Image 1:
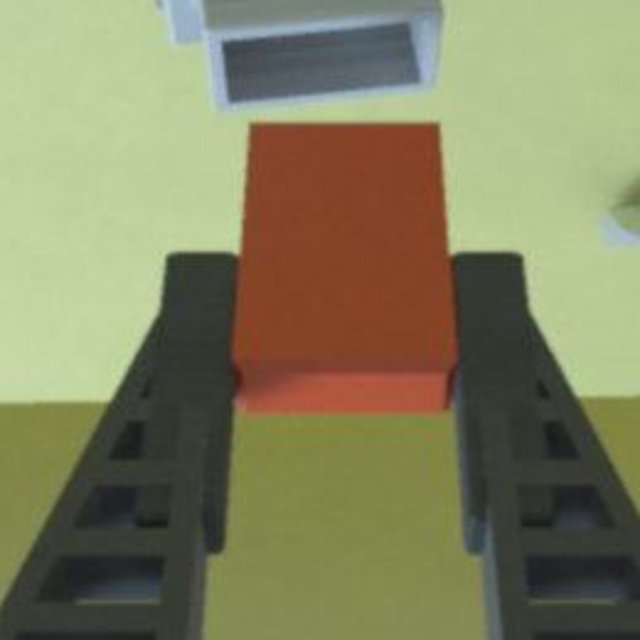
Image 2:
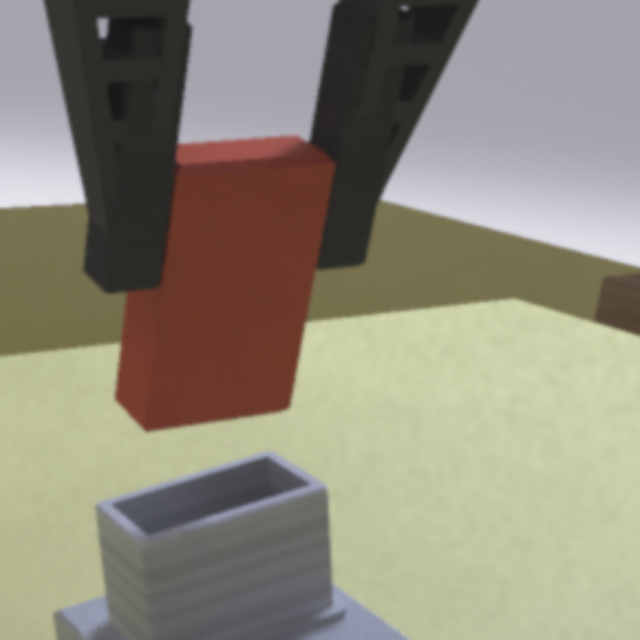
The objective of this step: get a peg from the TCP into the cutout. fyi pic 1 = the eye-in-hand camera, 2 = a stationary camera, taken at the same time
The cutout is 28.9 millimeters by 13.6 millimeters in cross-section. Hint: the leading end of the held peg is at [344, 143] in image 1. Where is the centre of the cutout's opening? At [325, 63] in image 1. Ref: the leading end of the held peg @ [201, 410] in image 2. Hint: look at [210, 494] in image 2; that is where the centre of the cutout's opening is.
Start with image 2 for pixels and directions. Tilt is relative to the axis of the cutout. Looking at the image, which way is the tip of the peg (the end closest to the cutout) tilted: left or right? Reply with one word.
left
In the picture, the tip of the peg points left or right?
left
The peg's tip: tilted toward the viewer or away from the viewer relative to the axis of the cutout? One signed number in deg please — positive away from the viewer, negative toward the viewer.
5.6
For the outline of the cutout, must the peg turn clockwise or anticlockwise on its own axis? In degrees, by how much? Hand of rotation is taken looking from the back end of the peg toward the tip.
0.0 degrees
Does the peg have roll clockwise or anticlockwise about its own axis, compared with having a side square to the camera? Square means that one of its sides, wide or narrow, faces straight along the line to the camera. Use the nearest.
anticlockwise
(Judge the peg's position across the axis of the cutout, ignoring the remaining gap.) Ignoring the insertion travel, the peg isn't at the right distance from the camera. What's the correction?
Move it farther from the camera.
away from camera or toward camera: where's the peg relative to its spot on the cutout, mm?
toward camera, 0.9 mm
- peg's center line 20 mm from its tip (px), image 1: [344, 252]
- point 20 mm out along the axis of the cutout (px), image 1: [345, 177]
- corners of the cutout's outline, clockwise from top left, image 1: [220, 40], [428, 20], [422, 83], [227, 104]
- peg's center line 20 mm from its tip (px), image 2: [219, 291]
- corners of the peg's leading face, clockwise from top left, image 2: [123, 408], [253, 390], [278, 412], [146, 432]
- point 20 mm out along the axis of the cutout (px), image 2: [200, 377]
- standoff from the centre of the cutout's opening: 14.8 mm
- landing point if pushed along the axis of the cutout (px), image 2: [208, 497]
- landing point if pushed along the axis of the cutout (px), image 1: [329, 59]
